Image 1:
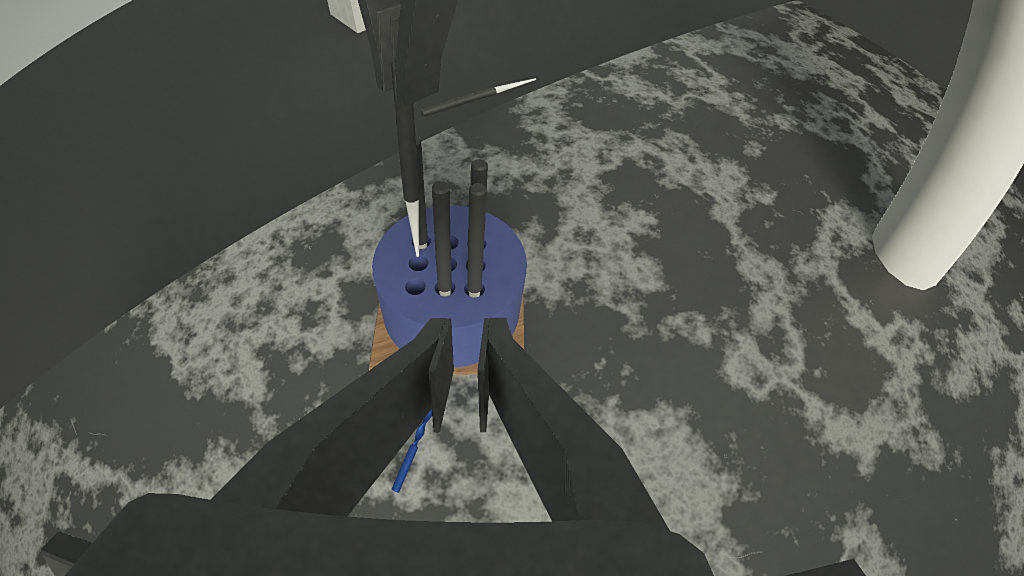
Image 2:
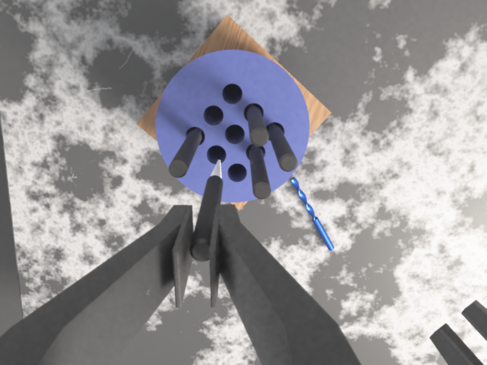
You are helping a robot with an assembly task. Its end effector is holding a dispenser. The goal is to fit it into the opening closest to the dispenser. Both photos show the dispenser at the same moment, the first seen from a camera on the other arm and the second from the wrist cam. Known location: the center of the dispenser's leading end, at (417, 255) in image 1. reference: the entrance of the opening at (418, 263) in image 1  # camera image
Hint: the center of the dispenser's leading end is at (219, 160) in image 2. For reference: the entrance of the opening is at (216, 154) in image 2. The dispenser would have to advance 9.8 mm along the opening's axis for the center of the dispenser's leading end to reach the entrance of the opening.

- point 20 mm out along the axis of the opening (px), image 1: (416, 240)
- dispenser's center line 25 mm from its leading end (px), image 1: (414, 225)
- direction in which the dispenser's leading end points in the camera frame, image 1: [-0.08, 0.57, 0.82]
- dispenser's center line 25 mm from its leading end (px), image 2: (217, 171)
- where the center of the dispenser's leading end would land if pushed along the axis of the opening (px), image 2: (219, 156)
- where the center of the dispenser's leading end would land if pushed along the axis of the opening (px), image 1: (418, 266)
